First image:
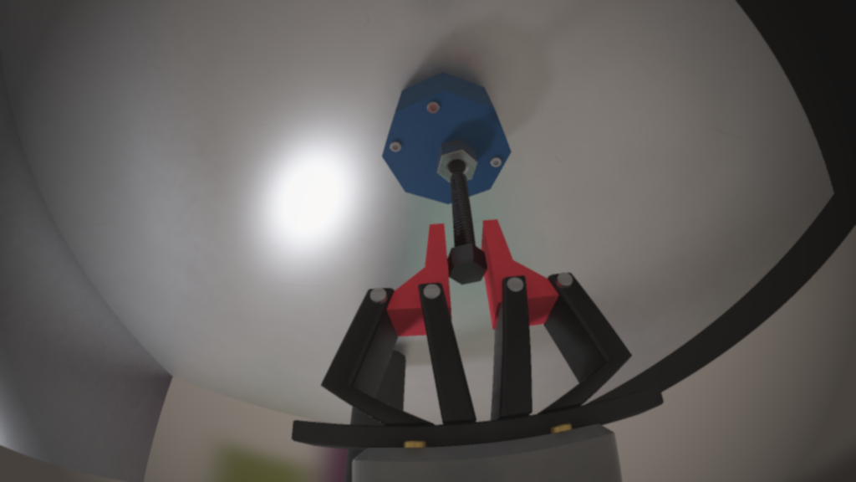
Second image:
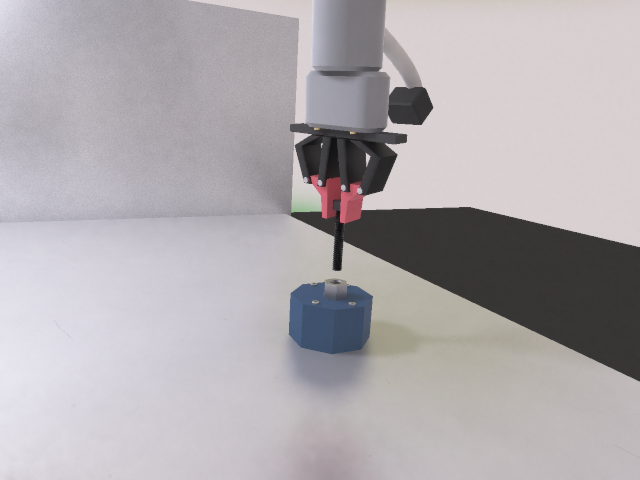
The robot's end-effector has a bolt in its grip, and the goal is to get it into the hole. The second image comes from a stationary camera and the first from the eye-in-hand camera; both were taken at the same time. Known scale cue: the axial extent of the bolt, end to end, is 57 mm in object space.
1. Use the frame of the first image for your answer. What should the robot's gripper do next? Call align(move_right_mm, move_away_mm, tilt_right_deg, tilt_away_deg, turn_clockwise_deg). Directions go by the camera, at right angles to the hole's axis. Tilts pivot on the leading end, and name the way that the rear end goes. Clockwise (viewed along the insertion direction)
align(0.0, 0.4, 0, 0, 0)
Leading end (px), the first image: (458, 178)
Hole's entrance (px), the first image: (457, 168)
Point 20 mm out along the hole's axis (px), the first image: (459, 191)
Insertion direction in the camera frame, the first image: [0.02, -0.70, 0.71]
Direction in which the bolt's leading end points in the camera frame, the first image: [0.02, -0.70, 0.71]
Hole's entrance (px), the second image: (335, 281)
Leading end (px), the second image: (336, 269)
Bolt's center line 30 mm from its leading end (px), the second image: (339, 233)
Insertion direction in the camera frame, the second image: [-0.05, 0.97, 0.23]
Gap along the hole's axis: 10.1 mm
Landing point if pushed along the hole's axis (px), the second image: (336, 281)
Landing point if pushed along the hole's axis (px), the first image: (457, 167)
